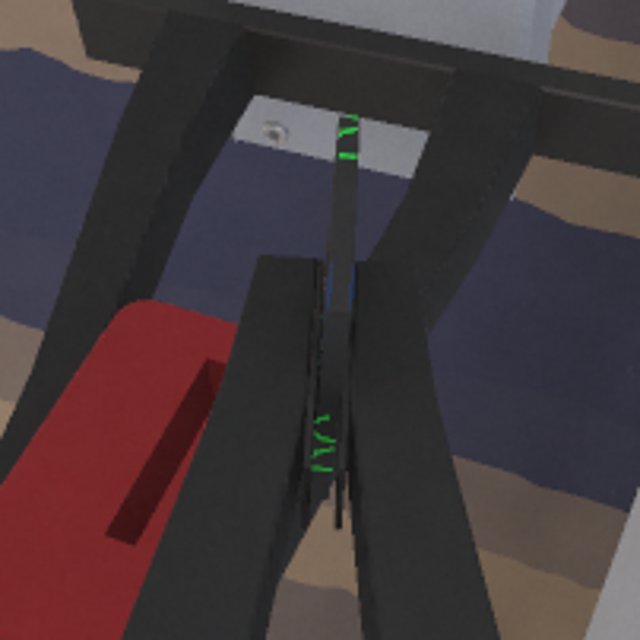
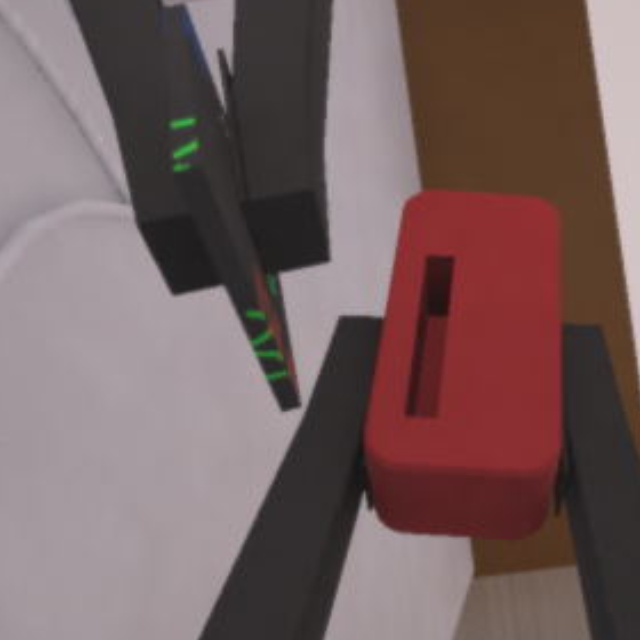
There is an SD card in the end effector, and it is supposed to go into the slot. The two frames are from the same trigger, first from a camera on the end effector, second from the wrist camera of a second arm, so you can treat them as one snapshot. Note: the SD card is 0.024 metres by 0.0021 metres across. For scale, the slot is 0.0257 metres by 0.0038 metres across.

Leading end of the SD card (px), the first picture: [324, 403]
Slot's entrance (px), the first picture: [173, 446]
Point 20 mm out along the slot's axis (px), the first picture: [148, 337]
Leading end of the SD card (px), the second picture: [278, 324]
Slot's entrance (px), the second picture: [431, 330]
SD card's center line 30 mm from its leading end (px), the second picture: [187, 98]
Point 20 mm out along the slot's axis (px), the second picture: [428, 211]
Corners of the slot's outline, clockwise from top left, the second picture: [426, 254], [455, 256], [437, 418], [403, 416]
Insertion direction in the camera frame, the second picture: [-0.05, 0.63, 0.77]
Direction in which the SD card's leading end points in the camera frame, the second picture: [0.04, 0.63, 0.78]
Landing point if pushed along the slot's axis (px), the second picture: [288, 365]
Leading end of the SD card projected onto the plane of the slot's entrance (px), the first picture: [326, 441]

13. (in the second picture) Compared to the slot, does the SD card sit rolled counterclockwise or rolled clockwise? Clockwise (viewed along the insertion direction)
Counterclockwise

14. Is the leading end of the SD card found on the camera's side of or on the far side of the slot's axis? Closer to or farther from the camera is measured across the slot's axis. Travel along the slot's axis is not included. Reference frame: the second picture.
Camera's side

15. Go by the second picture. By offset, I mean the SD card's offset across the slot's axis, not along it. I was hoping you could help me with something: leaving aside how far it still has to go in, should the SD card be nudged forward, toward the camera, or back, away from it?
back

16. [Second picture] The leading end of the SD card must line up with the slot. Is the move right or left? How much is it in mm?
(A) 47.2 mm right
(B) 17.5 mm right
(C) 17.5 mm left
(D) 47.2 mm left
B

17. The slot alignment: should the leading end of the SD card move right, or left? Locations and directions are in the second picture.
Right
